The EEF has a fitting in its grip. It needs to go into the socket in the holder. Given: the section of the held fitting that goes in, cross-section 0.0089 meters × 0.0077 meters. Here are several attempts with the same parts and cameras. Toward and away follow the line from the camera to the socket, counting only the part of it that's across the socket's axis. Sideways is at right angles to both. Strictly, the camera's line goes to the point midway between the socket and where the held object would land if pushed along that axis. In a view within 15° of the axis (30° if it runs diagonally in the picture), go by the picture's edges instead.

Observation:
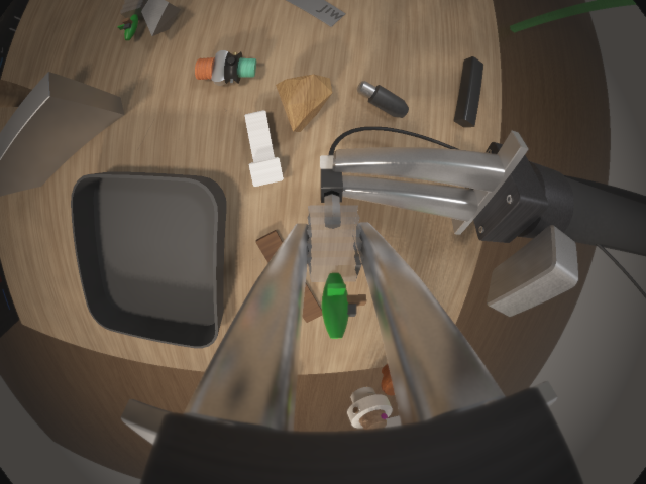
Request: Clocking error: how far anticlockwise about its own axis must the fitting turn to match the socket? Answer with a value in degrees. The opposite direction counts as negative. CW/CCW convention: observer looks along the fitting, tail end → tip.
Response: 0.0
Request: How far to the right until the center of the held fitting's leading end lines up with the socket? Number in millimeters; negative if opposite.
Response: 0.0
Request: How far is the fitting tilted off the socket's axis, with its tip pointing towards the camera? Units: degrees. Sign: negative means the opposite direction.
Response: 0.0

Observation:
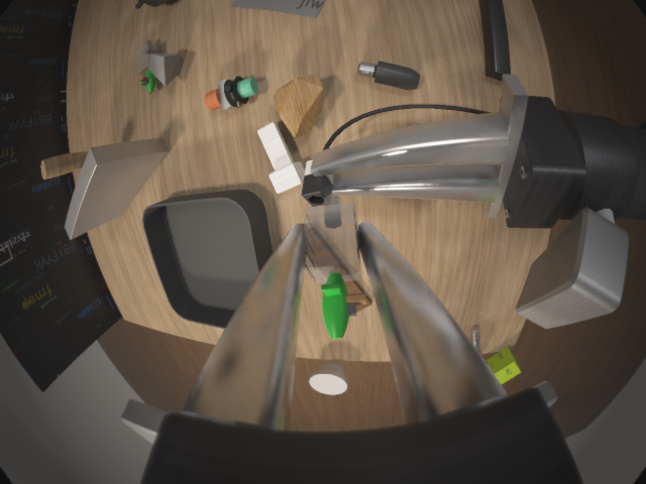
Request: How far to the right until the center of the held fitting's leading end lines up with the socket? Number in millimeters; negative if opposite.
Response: -8.3
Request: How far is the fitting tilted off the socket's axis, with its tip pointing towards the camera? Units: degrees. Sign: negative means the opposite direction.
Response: -6.3

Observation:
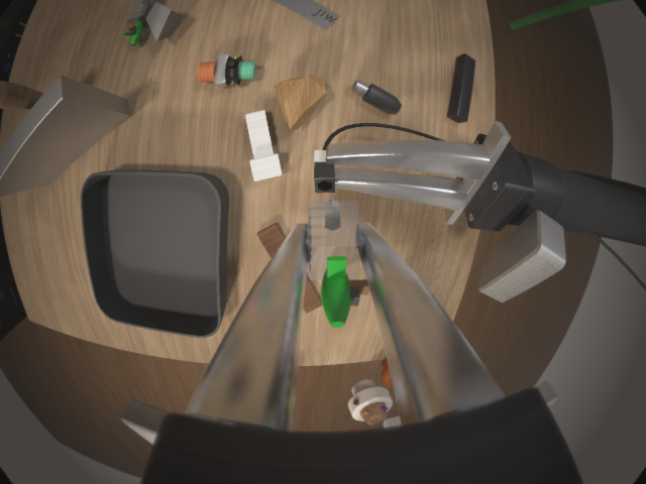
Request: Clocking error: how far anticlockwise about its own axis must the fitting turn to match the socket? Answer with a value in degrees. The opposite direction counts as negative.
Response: 1.2
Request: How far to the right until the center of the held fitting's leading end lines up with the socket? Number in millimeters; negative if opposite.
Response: -3.4
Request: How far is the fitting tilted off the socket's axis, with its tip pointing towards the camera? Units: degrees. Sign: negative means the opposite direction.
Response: -18.0

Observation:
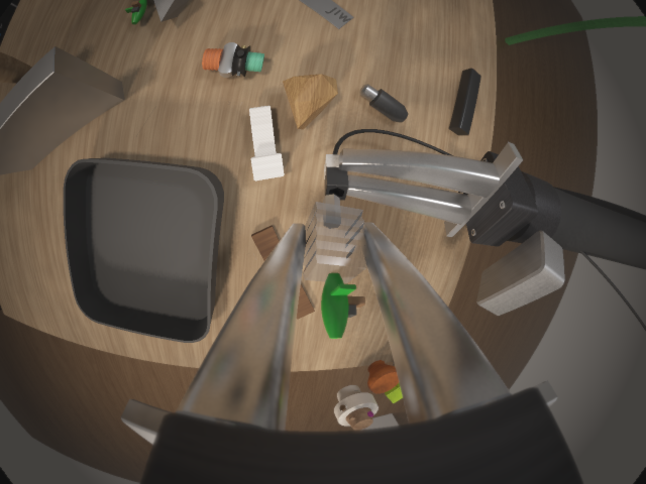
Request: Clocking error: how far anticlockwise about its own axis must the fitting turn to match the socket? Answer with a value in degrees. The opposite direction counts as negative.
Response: 12.3
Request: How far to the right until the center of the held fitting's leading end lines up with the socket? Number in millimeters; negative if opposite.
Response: 2.9
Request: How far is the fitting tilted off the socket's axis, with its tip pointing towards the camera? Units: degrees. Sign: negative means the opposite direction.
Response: 0.0

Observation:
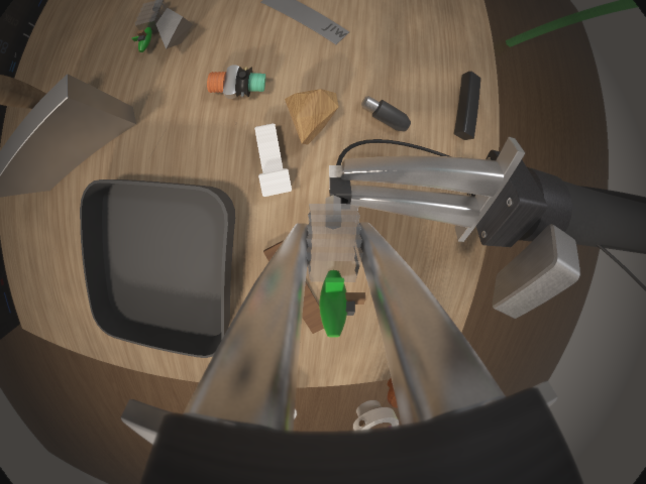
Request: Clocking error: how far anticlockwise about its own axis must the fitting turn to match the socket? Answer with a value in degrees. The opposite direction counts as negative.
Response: 0.4
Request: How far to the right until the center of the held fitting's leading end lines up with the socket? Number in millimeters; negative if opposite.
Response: 3.9

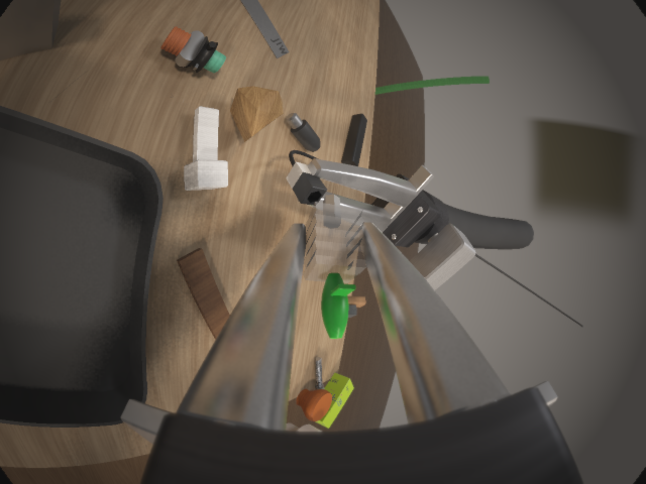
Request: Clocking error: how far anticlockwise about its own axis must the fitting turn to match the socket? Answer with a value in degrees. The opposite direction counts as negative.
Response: -22.0
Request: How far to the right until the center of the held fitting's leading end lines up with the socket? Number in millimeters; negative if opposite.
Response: -7.0

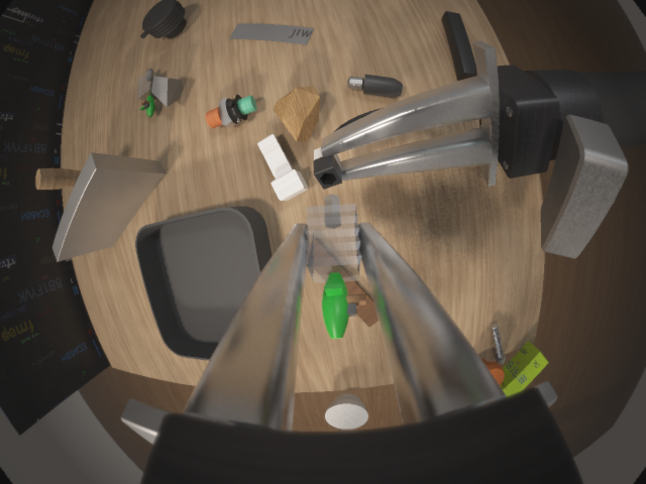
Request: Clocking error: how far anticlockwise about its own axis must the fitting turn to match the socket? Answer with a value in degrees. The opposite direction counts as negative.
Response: 19.5
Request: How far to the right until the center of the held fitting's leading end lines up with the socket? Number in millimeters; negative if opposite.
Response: -1.5
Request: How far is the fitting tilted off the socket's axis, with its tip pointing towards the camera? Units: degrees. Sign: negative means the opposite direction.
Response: 7.7

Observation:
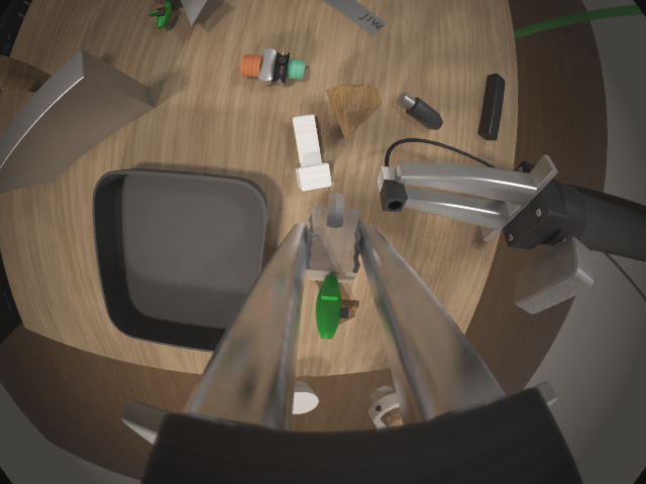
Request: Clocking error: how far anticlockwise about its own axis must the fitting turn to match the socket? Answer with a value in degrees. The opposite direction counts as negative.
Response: -1.4
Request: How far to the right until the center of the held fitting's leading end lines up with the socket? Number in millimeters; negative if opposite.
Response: 30.6
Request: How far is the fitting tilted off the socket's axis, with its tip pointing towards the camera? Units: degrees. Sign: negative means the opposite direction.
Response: 5.9
